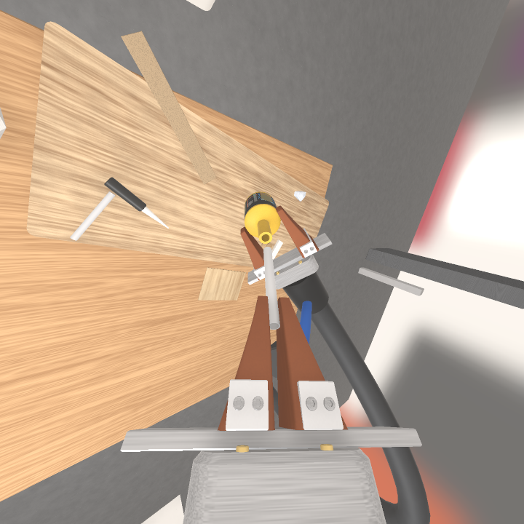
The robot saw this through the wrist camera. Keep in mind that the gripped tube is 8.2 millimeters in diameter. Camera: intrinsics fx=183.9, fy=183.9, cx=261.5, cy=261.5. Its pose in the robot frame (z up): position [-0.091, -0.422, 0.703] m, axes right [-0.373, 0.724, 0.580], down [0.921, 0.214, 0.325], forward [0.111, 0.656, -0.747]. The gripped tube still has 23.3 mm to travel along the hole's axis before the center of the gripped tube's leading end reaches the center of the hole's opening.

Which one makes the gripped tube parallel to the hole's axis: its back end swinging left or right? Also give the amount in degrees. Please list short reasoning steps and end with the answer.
Leading end at [267, 250]
50 mm back along its center line: [270, 286]
If it were straight, that would be at [274, 286]
The difference has a component of 3.6 px left
At about 1.27 px/mm, that's 3.6 / 1.27 = 2.8 mm
Its back end leans asin(2.8 / 50) = 3° that way, so its leading end points right
Answer: right, 3 deg
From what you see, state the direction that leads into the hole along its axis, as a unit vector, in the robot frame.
[-0.45, 0.33, -0.83]
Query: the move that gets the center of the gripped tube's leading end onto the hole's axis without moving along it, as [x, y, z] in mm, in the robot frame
[-0.3, 0.0, 0.2]
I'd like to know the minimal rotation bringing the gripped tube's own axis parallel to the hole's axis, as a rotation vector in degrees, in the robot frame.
[-2, -3, 0]
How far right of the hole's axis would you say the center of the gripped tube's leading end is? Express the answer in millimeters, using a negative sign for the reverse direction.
-0.3
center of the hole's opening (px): [265, 237]
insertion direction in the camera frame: [-0.08, -0.61, 0.79]
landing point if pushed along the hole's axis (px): [265, 238]
